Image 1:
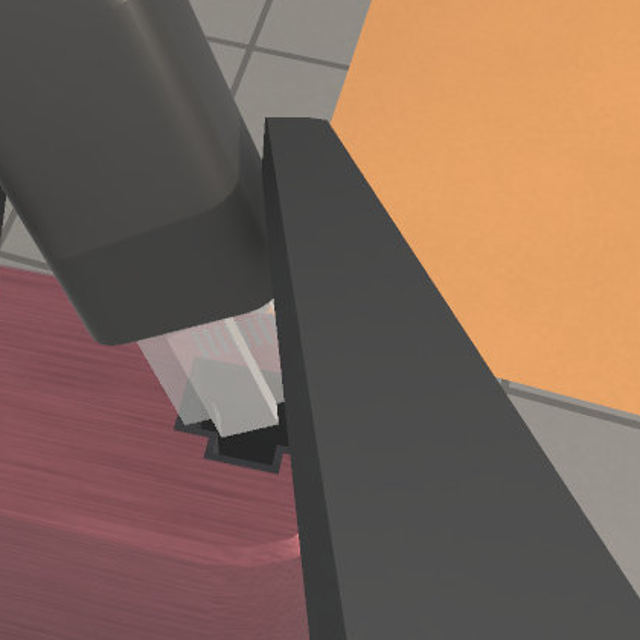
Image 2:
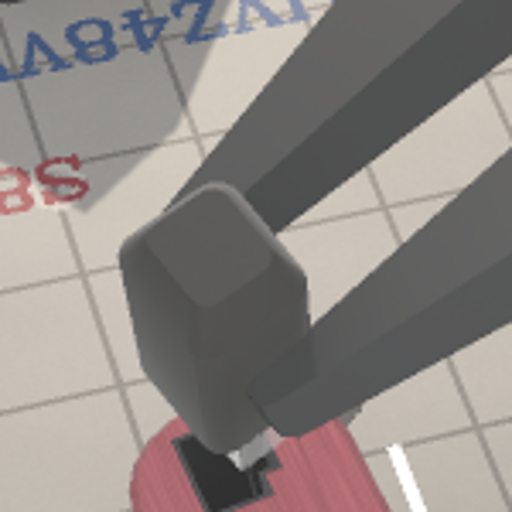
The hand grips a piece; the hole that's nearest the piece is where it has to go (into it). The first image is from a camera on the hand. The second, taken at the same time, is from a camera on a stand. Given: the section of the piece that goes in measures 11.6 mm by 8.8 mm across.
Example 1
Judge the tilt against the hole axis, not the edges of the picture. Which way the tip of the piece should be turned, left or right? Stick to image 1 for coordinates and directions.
It should be turned to the left.
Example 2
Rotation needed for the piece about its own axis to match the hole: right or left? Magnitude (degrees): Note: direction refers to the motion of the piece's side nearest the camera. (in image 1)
15 deg left
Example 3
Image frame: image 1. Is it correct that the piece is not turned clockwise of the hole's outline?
Yes
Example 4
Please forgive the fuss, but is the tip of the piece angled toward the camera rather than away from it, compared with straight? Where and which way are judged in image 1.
Yes
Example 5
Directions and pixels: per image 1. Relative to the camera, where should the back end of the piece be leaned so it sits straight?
Toward the camera
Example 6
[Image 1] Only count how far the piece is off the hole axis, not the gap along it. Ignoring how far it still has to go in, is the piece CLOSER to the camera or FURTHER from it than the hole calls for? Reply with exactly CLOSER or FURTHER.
CLOSER
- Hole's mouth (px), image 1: (255, 406)
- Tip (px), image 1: (248, 381)
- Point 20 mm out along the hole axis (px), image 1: (258, 265)
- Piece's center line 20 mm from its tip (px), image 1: (164, 222)
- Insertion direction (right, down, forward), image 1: [0.06, 0.75, 0.66]
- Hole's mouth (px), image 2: (222, 467)
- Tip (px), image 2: (234, 418)
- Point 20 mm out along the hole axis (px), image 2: (190, 359)
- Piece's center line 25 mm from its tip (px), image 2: (222, 340)
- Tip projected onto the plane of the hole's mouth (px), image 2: (245, 459)
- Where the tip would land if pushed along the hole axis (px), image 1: (247, 432)
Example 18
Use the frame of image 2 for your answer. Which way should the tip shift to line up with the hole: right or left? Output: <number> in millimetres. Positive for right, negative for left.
-2.9
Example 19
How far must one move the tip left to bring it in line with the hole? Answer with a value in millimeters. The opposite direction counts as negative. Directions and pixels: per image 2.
+2.9
